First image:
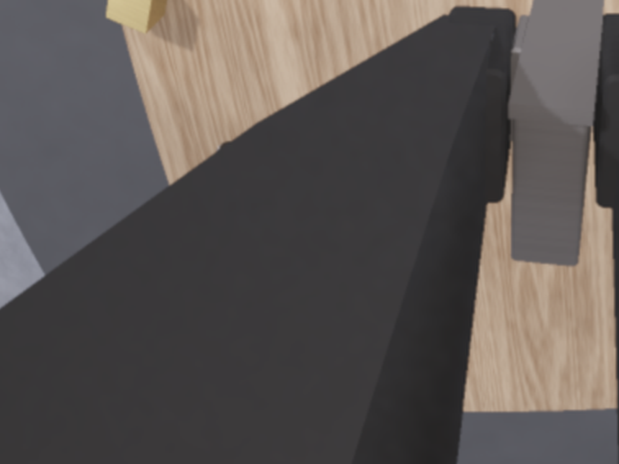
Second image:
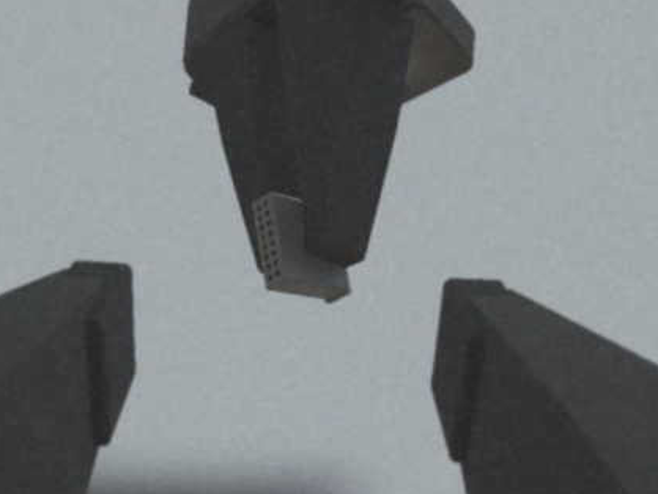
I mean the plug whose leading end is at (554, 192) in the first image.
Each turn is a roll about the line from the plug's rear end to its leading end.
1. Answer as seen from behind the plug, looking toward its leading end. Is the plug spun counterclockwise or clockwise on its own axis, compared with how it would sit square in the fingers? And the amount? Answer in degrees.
4 degrees clockwise
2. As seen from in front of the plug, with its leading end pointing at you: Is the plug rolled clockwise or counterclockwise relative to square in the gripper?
Counterclockwise
